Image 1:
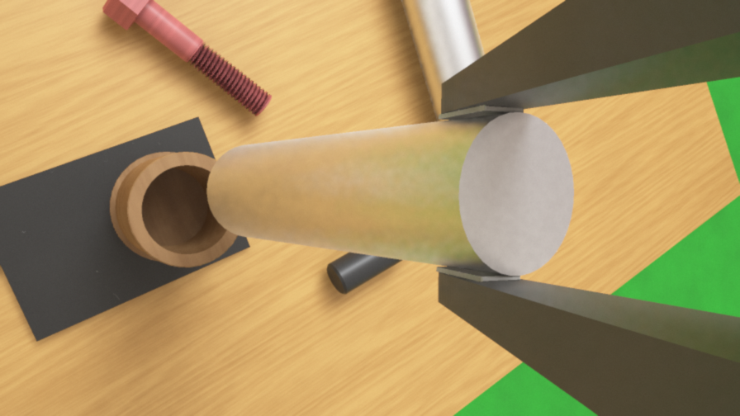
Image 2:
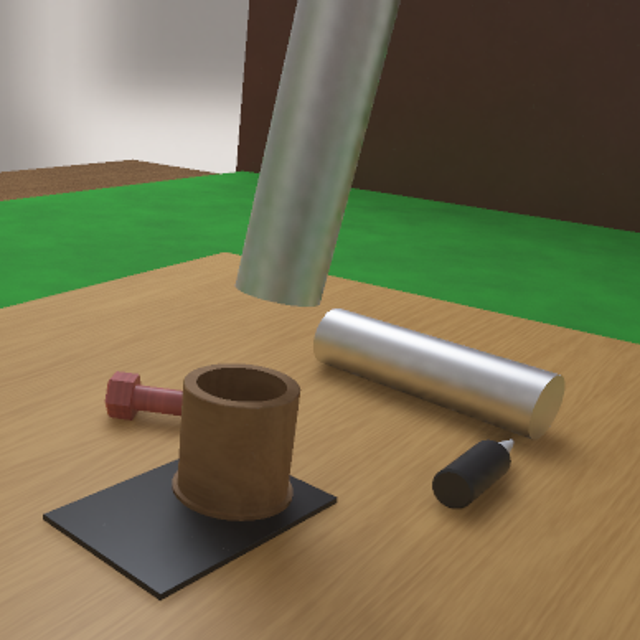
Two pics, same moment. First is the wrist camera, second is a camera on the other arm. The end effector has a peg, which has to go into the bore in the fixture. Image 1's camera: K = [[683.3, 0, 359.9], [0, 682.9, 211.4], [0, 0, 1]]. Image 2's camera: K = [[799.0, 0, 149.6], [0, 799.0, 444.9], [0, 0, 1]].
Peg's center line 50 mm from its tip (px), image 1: (328, 191)
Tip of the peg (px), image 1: (250, 190)
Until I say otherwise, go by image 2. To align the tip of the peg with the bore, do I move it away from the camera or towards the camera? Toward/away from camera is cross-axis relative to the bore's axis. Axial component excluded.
Towards
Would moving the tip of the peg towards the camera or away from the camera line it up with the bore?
Towards
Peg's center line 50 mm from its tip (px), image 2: (313, 146)
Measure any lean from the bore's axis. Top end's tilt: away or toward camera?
away
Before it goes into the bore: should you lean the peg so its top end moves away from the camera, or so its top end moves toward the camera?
toward
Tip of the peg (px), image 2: (277, 294)
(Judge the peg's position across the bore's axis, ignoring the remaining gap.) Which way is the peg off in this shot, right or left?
It's off to the right.
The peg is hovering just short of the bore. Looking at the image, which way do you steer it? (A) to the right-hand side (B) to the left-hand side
B
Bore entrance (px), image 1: (188, 209)
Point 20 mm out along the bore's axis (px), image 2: (246, 330)
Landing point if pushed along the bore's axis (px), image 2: (268, 372)
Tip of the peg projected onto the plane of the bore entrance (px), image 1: (228, 190)
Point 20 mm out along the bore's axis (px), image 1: (199, 211)
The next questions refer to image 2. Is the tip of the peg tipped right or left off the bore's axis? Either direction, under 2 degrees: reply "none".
Left
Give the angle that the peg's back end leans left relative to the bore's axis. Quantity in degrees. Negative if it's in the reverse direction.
-7
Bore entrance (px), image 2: (241, 383)
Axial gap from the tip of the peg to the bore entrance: 3.00 cm
